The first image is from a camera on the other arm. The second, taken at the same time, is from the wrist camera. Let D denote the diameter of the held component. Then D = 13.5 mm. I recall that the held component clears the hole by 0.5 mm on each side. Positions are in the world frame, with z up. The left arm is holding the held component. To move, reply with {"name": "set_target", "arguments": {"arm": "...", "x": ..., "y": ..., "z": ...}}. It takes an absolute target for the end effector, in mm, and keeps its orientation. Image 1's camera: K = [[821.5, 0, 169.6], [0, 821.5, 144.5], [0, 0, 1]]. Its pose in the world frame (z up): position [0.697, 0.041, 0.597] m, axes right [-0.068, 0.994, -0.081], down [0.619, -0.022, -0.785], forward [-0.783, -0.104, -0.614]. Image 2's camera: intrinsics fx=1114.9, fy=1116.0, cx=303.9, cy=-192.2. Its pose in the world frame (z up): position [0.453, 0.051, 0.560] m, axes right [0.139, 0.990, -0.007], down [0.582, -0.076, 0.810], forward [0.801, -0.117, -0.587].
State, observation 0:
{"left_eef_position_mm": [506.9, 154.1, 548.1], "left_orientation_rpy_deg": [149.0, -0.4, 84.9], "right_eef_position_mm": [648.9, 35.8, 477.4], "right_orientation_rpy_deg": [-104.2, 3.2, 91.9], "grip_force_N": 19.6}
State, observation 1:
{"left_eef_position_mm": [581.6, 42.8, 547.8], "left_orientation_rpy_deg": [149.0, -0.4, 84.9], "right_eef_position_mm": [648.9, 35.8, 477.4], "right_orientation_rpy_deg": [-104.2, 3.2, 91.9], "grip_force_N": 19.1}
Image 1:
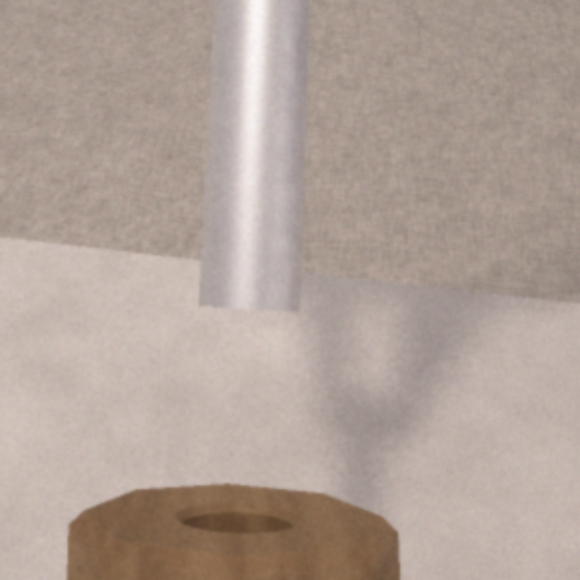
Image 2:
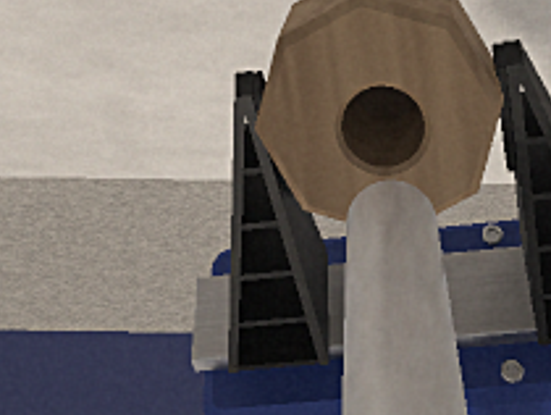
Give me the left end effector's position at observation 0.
[506.9, 154.1, 548.1]
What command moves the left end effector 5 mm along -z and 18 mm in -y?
{"name": "set_target", "arguments": {"arm": "left", "x": 581.6, "y": 24.8, "z": 542.8}}
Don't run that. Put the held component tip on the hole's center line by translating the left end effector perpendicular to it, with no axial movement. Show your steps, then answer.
Now at [581.6, 42.8, 547.8]
Move by [-3.1, -1.8, -3.6]
x: 581.6 - 3.1 = 578.5
y: 42.8 - 1.8 = 41.0
z: 547.8 - 3.6 = 544.2
Answer: {"name": "set_target", "arguments": {"arm": "left", "x": 578.5, "y": 41.0, "z": 544.2}}
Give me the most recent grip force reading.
19.1 N
